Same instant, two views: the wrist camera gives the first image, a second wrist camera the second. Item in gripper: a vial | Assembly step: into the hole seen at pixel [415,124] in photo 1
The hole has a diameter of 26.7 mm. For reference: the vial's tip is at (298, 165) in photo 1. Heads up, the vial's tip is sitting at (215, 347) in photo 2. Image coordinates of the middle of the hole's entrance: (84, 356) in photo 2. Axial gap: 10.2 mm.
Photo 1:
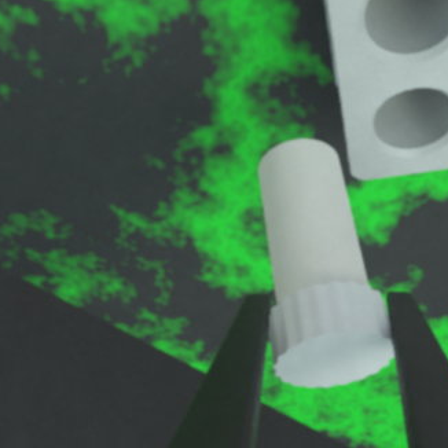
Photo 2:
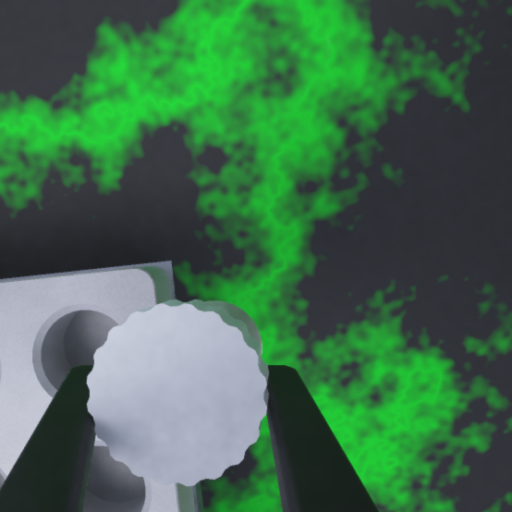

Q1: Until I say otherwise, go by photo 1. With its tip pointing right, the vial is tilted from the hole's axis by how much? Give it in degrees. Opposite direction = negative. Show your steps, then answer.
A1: Tip at (298, 165)
50 mm back along its center line: (324, 302)
If it were straight, that would be at (308, 303)
The difference has a component of 15.5 px right
At about 3.69 px/mm, that's 15.5 / 3.69 = 4.2 mm
Its tail end leans asin(4.2 / 50) = 5° that way, so its tip points left
Answer: -5
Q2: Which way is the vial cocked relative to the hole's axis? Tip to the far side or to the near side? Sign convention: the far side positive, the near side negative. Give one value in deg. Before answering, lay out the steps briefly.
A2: Tip at (298, 165)
50 mm back along its center line: (324, 302)
If it were straight, that would be at (308, 303)
The difference has a component of 1.5 px to the far side
At about 1.92 px/mm, that's 1.5 / 1.92 = 0.8 mm
Its tail end leans asin(0.8 / 50) = 1° that way, so its tip points to the near side
Answer: -1
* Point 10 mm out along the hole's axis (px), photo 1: (420, 147)
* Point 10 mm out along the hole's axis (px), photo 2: (76, 361)
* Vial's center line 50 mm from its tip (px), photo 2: (189, 377)
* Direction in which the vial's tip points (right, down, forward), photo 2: [0.15, 0.00, 0.99]
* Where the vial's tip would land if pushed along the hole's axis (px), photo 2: (215, 342)
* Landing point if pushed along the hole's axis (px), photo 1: (296, 141)
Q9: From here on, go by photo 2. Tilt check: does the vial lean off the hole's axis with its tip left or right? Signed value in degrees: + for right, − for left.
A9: 5
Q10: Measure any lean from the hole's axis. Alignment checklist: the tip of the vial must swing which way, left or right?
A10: left
